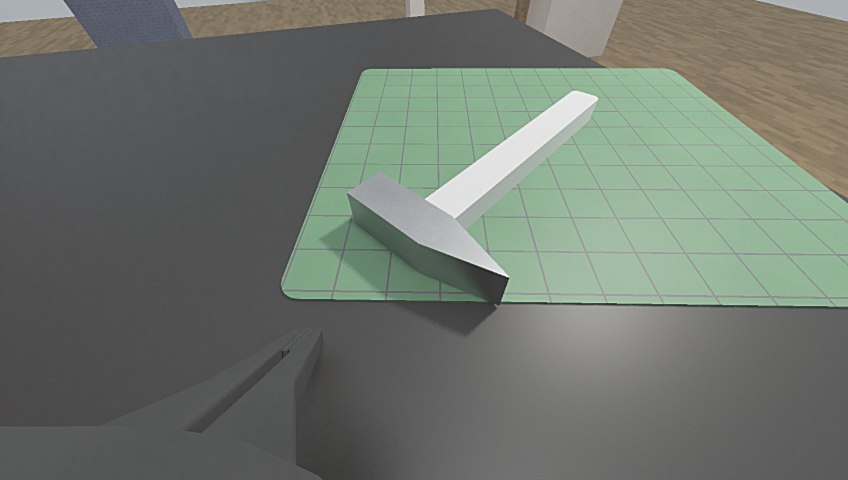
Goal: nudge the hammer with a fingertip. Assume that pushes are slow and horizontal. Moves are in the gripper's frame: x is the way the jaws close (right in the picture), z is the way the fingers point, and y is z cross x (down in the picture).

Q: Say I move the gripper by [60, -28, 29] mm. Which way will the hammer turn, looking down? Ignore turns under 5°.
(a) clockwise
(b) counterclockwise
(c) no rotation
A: b

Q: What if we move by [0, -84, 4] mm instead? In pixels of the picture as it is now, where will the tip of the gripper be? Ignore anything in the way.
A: [304, 128]

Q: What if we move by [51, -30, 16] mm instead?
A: [432, 257]
